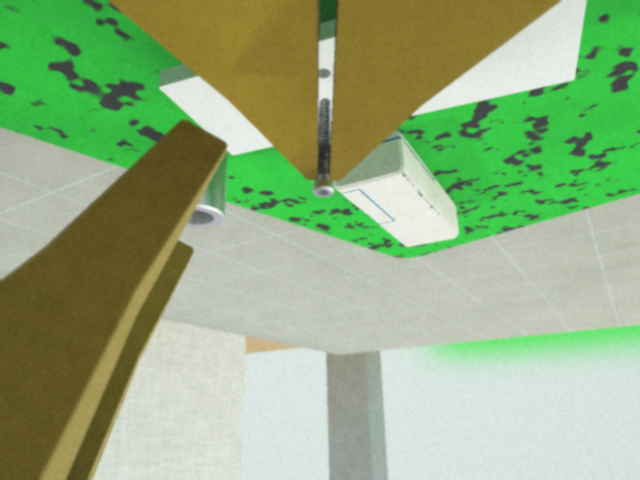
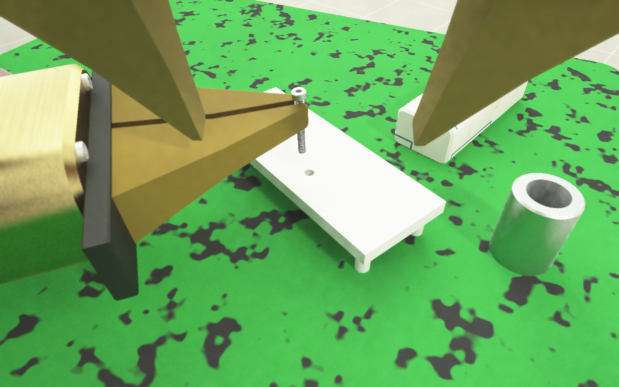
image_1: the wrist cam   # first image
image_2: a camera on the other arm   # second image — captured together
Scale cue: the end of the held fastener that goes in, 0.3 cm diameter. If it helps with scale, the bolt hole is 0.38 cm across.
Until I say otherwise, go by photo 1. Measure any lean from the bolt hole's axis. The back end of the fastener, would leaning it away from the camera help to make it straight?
Yes
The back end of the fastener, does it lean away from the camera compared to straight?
No
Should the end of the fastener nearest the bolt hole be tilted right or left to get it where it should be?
left
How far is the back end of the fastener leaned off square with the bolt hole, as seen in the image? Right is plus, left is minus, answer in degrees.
-3°
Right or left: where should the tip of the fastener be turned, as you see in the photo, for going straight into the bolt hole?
left
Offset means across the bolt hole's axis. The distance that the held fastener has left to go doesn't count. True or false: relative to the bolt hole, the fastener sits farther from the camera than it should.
False
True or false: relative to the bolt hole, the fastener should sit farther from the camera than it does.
True
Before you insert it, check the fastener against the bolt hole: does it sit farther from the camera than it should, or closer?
Closer
